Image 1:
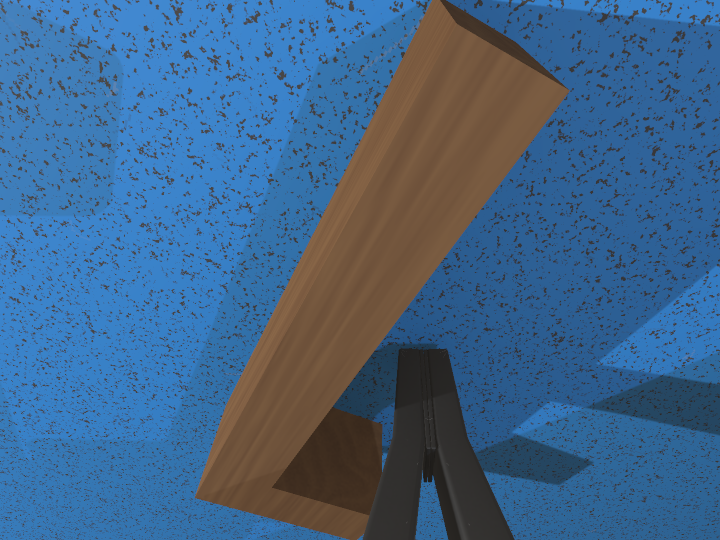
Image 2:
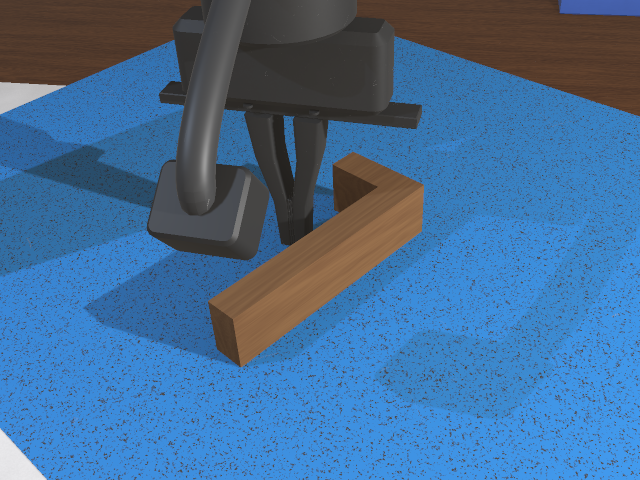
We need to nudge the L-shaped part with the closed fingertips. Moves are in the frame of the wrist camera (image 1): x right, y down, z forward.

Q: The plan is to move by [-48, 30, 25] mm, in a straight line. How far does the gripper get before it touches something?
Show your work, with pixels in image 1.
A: Path of the gripper's tip: [422, 367] to [277, 435]
Height above the table: 4 mm to 4 mm
After 28 mm, a finger hits the L-shaped part at [314, 500].
Answer: About 28 mm
